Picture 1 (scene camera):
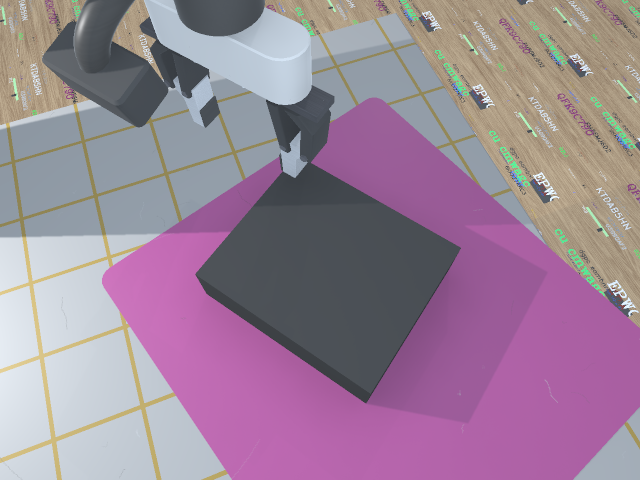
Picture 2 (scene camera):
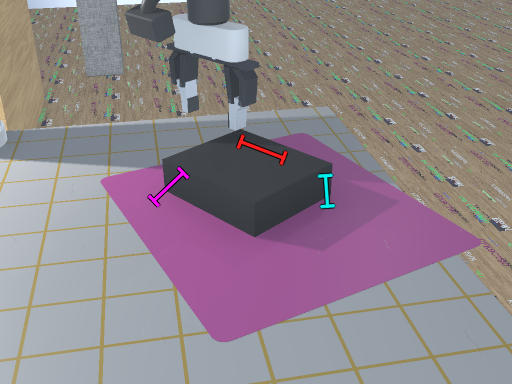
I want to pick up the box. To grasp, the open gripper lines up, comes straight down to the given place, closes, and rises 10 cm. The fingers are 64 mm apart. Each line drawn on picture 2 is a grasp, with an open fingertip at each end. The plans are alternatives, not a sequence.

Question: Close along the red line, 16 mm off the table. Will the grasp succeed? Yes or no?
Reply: No

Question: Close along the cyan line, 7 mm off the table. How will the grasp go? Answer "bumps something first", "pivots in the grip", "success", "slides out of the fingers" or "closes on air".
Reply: slides out of the fingers
